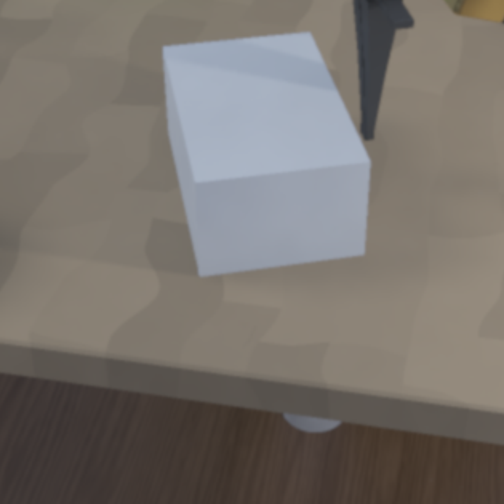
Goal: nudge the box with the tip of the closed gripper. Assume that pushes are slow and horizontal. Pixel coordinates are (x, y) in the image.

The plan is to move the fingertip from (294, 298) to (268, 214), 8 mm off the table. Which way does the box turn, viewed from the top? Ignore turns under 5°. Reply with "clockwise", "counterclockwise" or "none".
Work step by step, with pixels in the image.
In the image, it goes mostly up.
The center of mass is at (258, 145). Projected to the push's height, it's at (259, 180).
The push's line passes through the center of mass.
Pushing up, through the center of mass, slides it with almost no turn.
Answer: none
